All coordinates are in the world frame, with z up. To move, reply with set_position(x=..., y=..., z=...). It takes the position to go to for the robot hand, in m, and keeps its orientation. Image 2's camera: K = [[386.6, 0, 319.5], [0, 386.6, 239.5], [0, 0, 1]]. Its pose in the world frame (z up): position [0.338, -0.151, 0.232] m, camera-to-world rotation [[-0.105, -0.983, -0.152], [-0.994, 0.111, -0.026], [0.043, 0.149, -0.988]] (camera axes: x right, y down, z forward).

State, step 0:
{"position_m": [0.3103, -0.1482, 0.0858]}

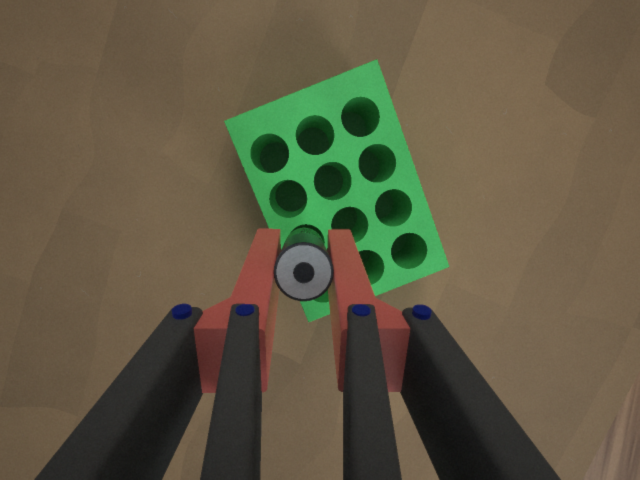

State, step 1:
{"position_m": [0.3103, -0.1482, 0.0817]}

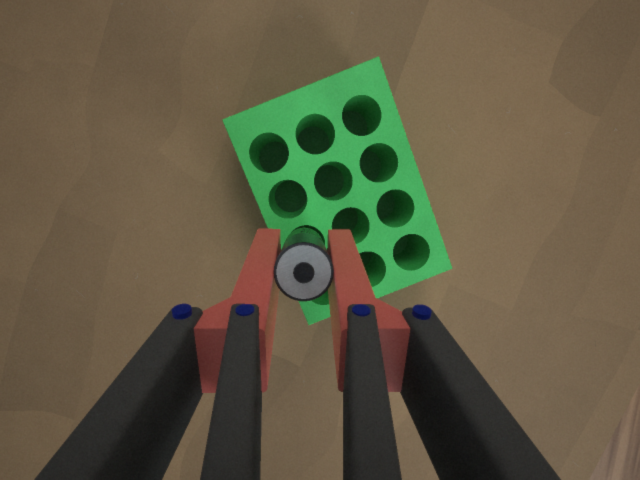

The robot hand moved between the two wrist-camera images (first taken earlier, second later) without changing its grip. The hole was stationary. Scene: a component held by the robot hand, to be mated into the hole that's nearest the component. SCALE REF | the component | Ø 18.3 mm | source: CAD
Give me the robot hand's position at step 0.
[0.3103, -0.1482, 0.0858]
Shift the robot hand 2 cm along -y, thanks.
set_position(x=0.3103, y=-0.1682, z=0.0817)
